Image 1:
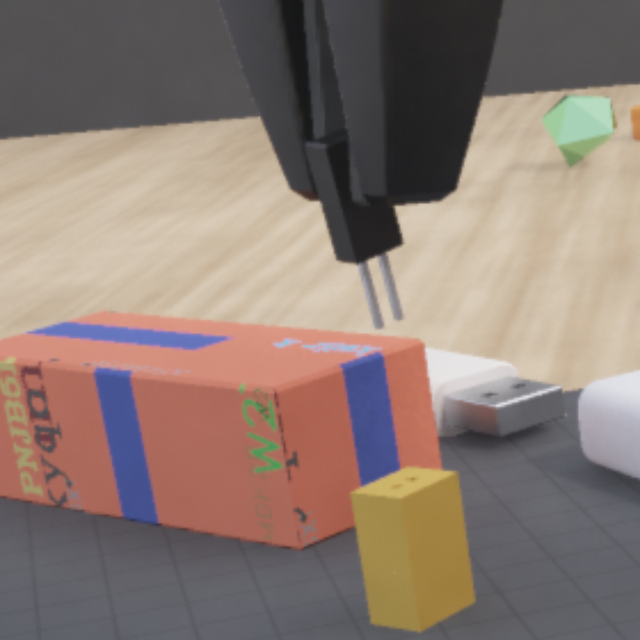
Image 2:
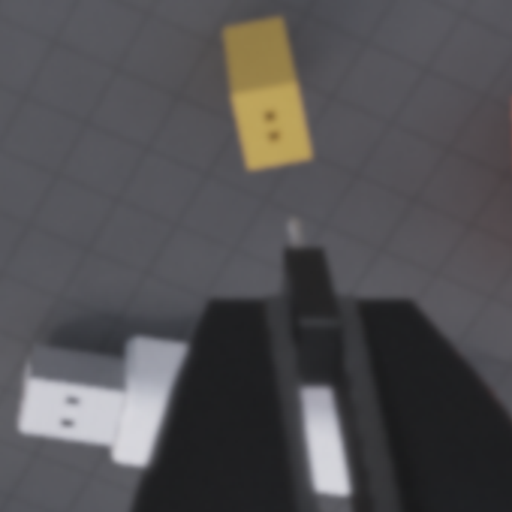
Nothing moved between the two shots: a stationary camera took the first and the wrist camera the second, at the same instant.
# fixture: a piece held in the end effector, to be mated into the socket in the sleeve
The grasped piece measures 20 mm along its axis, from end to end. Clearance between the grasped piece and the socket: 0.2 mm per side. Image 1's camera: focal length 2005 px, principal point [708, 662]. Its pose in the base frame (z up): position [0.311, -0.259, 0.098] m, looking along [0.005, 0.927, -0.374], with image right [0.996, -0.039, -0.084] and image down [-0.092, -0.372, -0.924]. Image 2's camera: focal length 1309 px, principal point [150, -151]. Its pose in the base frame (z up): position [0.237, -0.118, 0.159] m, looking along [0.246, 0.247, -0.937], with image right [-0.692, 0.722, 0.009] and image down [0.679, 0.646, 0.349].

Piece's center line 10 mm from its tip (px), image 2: [305, 291]

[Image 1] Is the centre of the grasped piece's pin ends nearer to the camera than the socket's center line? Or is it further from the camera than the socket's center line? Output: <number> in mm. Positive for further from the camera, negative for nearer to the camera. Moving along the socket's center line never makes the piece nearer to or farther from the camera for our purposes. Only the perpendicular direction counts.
1.2

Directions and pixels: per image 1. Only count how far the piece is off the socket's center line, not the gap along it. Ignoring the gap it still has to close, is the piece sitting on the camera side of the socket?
No
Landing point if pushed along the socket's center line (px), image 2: [276, 138]
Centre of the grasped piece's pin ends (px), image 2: [293, 235]
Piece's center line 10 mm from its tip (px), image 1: [364, 229]
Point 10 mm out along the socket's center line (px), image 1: [390, 389]
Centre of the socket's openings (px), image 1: [404, 482]
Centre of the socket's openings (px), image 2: [272, 126]

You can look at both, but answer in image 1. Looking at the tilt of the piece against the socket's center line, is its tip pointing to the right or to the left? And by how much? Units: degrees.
6.5 degrees right
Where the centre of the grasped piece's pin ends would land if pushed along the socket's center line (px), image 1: [411, 477]
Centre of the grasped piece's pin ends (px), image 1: [389, 323]
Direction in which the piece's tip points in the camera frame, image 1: [0.18, 0.86, 0.48]

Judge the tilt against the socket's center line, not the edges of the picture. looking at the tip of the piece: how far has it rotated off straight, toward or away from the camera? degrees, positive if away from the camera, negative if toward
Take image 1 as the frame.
+5.9°

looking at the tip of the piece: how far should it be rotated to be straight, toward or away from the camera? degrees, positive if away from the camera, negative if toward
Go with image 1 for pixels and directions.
-5.9°

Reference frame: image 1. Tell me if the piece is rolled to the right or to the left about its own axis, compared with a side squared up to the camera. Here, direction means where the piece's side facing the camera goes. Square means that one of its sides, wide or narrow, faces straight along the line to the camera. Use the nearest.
Right
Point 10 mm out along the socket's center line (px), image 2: [281, 182]

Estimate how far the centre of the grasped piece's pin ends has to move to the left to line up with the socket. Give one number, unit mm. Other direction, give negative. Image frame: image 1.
0.8

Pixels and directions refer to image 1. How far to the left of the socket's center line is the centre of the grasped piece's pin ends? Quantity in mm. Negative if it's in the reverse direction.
-0.8
